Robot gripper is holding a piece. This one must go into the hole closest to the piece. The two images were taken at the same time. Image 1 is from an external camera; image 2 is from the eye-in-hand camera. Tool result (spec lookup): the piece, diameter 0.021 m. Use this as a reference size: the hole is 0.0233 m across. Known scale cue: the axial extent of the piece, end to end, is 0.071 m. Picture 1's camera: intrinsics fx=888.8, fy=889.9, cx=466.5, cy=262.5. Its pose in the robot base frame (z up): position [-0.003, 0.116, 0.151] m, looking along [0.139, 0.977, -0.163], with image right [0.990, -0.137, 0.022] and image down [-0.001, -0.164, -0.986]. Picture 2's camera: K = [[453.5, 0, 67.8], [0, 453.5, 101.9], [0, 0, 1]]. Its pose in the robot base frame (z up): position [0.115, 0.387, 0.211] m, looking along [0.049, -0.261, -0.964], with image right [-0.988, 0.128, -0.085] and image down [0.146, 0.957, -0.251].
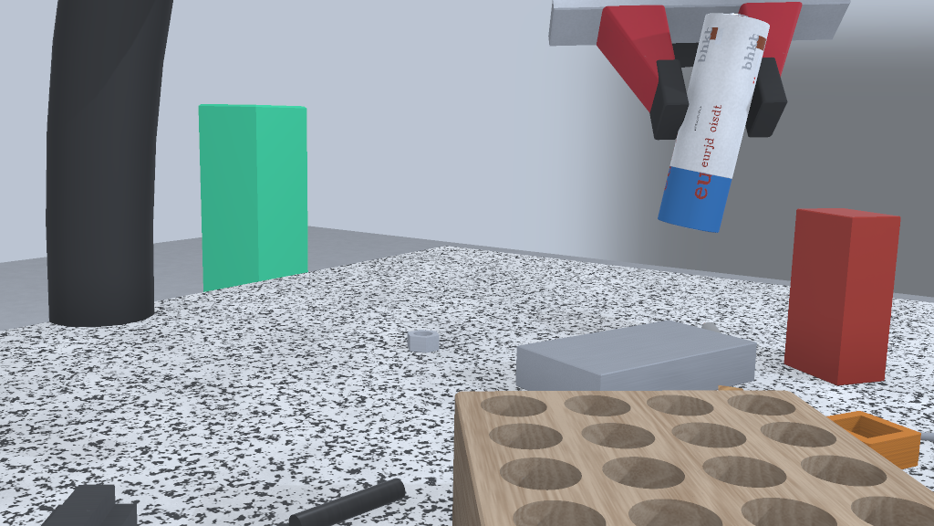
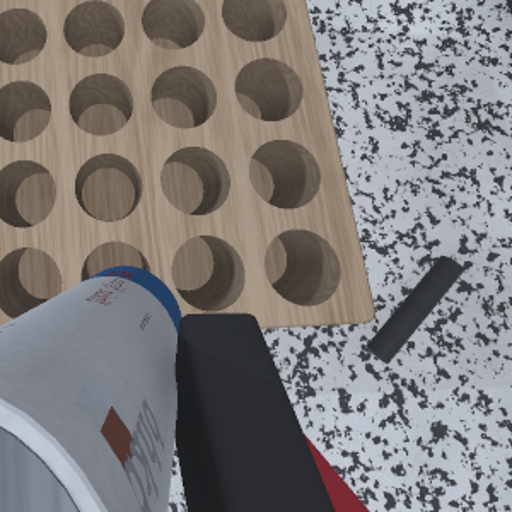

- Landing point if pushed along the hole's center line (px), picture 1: (676, 404)
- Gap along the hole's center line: 64 mm
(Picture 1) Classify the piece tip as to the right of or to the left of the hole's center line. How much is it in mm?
Left, 1 mm
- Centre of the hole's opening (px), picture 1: (679, 405)
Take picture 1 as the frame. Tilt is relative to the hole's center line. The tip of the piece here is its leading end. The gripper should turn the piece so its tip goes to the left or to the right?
So the tip goes to the right.
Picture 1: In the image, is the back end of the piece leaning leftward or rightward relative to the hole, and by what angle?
Rightward, 10°
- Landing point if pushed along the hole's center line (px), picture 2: (119, 280)
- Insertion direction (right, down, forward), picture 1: [-0.02, 0.99, 0.16]
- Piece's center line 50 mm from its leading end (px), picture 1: (723, 80)
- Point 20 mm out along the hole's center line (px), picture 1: (683, 350)
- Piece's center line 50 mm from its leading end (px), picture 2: (50, 441)
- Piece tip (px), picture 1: (687, 226)
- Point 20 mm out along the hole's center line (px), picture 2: (117, 287)
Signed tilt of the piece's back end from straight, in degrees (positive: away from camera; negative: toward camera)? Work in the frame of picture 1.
+3°
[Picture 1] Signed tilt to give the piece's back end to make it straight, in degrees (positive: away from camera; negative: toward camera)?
-3°
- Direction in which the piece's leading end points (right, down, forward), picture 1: [-0.20, 0.97, 0.16]
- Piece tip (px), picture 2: (127, 323)
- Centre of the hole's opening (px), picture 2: (116, 278)
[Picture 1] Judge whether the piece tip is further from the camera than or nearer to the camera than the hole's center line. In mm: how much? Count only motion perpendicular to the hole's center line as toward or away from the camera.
0 mm
